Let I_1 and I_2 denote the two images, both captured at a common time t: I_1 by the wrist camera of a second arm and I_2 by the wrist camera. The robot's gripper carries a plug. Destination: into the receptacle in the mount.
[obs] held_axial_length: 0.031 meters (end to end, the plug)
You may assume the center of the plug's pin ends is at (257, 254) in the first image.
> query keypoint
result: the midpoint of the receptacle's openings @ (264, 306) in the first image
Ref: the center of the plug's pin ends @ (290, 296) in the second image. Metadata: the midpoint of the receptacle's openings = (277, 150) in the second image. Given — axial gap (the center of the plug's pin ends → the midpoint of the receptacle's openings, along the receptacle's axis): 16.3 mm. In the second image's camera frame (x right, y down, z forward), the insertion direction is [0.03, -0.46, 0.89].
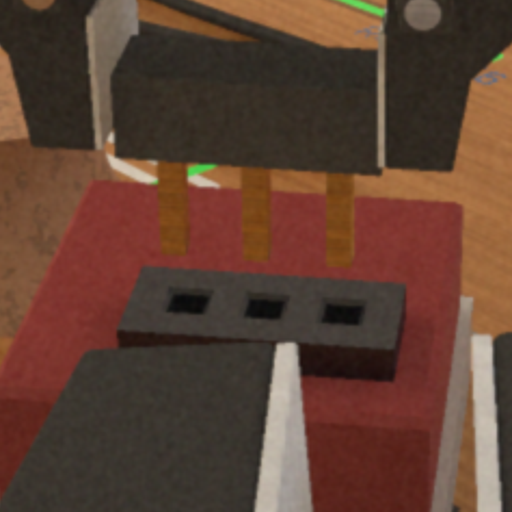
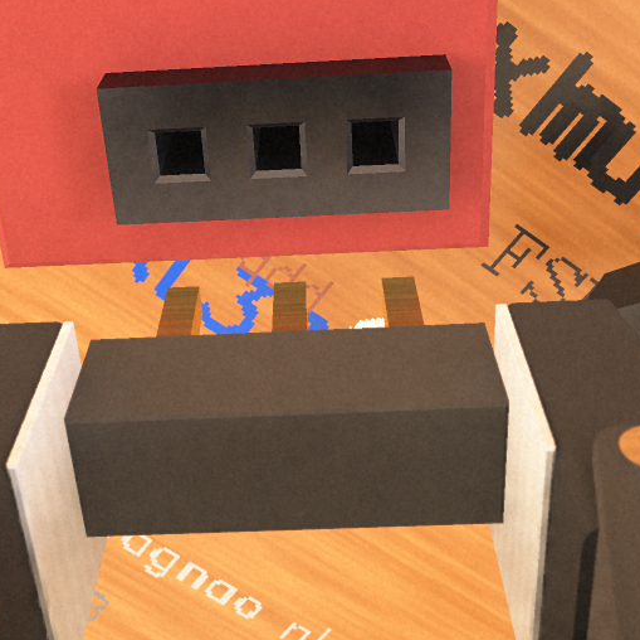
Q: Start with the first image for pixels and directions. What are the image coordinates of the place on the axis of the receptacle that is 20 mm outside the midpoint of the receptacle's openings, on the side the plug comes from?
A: (260, 193)
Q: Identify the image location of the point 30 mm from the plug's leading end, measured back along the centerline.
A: (253, 66)
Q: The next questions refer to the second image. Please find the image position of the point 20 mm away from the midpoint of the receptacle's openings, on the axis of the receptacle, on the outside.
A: (272, 222)
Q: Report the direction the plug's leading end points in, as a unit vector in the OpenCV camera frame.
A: [0.02, -0.45, 0.89]
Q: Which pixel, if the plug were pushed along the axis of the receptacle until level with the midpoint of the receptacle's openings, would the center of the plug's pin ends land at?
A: (292, 231)
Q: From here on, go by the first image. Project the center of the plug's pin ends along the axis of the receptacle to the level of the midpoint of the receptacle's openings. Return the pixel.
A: (260, 347)
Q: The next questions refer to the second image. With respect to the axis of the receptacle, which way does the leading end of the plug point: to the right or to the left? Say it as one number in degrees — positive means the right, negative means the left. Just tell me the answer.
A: 0
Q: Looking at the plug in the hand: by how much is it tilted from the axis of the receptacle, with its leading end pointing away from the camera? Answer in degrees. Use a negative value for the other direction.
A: 0
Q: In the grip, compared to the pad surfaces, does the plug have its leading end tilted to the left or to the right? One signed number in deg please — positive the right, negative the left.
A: 0
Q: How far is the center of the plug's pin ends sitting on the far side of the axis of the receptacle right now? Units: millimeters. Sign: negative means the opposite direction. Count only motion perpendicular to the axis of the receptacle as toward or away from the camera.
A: 10.9
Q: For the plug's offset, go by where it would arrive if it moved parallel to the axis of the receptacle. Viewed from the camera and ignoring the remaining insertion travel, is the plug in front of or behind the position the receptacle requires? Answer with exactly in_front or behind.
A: behind
